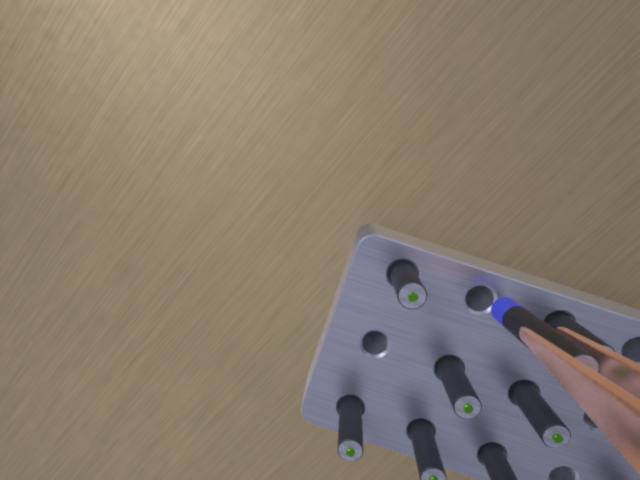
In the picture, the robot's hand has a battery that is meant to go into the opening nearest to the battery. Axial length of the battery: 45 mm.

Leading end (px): [503, 308]
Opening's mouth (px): [480, 299]
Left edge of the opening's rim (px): [466, 299]
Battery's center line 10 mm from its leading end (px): [516, 319]
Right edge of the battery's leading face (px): [515, 308]
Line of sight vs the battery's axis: 35°
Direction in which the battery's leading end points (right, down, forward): [0.00, -0.21, 0.98]
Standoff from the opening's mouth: 6.6 mm
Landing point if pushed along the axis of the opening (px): [496, 302]

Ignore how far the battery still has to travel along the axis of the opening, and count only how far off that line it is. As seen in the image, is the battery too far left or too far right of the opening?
Too far right

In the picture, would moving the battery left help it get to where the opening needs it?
Yes

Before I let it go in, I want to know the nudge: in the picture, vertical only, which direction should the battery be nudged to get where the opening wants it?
Up

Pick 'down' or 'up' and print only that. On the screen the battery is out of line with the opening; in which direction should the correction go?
up
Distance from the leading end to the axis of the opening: 6.9 mm
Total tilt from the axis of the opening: 5°
